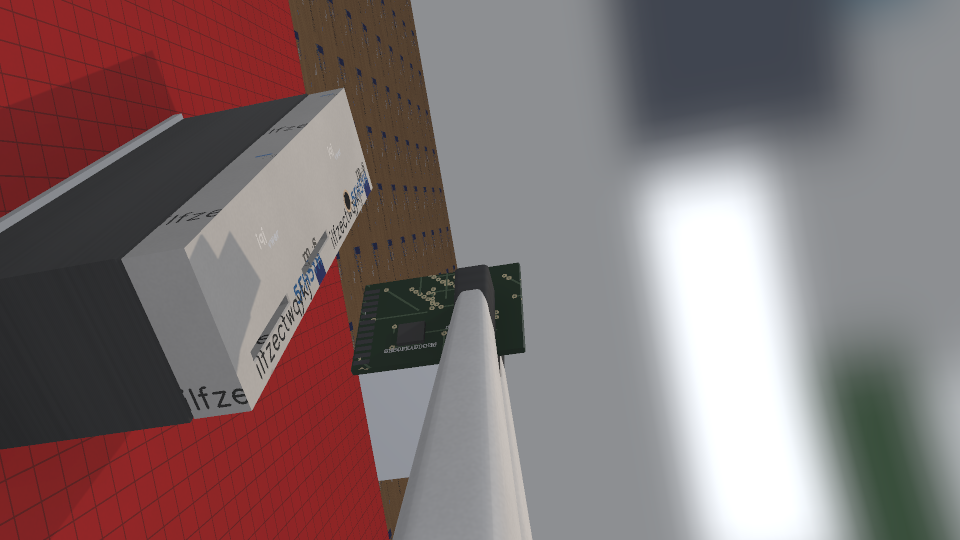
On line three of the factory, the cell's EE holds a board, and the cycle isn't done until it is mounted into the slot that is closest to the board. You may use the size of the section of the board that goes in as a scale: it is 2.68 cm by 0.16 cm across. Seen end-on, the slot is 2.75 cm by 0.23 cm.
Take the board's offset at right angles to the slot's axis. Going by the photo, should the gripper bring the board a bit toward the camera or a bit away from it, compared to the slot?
A bit away from the camera, 6 mm.
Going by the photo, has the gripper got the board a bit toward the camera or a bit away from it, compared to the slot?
A bit toward the camera, 6 mm.
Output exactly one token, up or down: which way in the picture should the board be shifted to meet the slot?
up
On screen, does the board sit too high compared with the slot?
No
